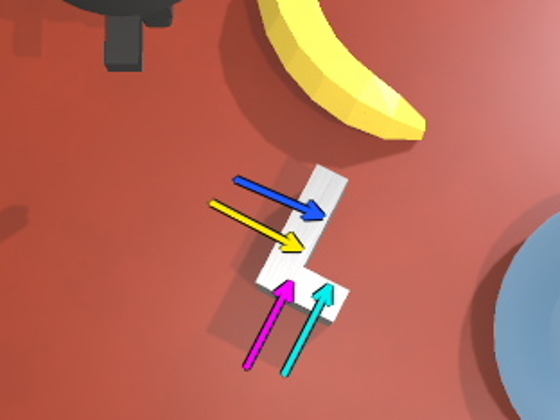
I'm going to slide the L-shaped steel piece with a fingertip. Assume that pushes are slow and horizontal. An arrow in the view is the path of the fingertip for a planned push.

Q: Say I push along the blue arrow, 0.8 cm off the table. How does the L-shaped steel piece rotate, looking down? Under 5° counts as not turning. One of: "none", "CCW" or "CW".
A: CW
